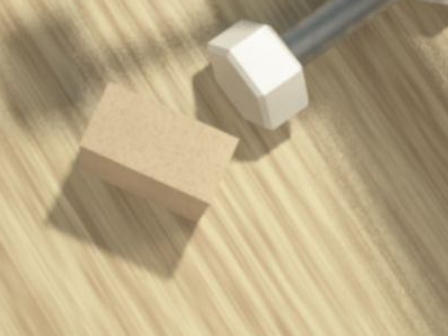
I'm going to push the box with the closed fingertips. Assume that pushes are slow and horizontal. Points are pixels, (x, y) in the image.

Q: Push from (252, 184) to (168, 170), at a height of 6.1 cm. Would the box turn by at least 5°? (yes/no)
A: yes
